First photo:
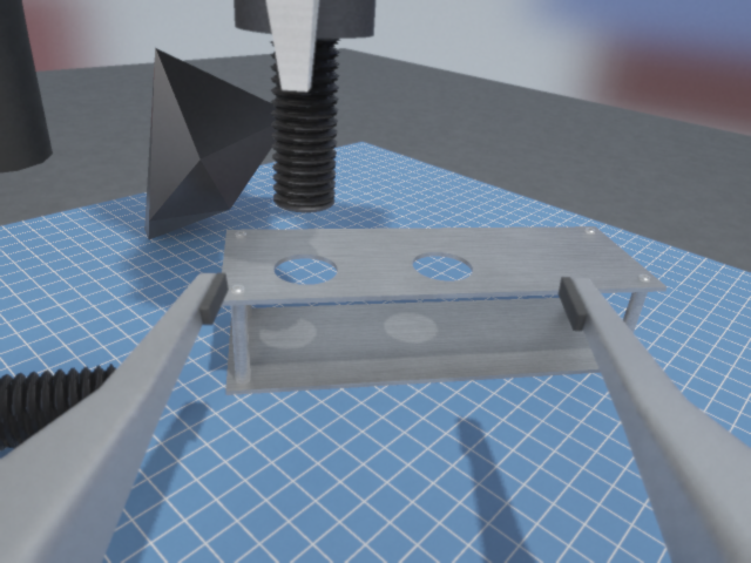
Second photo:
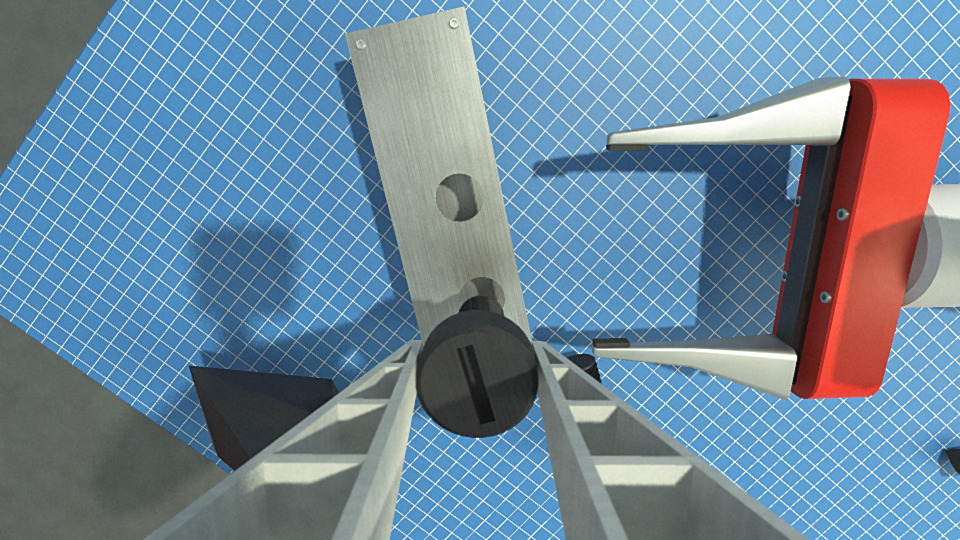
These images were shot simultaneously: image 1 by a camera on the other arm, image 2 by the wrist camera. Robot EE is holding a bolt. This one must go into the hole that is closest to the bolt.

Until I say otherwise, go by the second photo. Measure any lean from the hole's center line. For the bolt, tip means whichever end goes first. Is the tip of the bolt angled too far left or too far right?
Too far right
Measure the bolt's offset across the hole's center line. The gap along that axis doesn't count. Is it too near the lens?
No
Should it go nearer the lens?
Yes
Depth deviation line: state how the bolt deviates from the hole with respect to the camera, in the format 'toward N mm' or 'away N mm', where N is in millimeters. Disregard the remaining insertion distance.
away 1 mm
